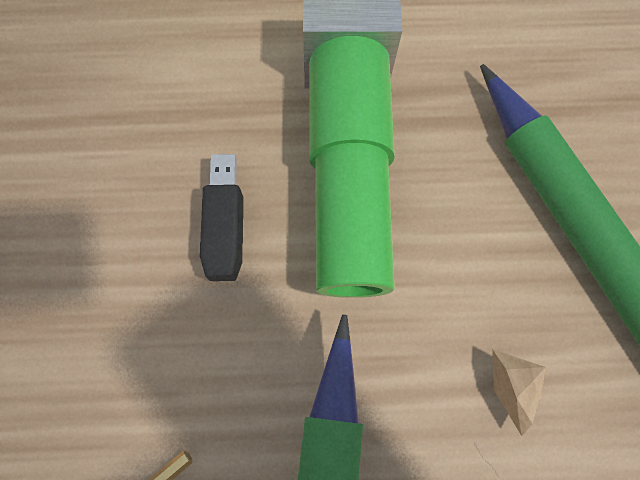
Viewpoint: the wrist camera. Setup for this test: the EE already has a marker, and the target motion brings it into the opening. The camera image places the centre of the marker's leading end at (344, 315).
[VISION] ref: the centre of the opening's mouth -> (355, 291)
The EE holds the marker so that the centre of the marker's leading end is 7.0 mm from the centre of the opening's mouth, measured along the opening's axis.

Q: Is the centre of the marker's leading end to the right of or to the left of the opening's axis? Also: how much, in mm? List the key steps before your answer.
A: Leading end at (344, 315), opening at (355, 291)
Gap along the axis ≈ 7.0 mm
Pushed straight in, it lands at (344, 291)
Its miss has a component of 10.8 px to the left
Scale that way ≈ 3.41 px/mm
Offset = 10.8 / 3.41 = 3.2 mm
So: 3.2 mm left
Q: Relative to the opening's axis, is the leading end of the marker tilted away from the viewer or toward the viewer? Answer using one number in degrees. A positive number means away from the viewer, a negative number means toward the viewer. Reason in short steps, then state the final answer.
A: If it were straight, the marker would be seen about 82° from end-on
It's seen about 79° from end-on
Its back end leans 82 - 79 = 3° toward the viewer, so its leading end points away from the viewer
So: +3
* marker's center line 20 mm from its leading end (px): (337, 386)
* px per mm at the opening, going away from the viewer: 0.6
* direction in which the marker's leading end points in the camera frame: [0.12, -0.93, 0.34]
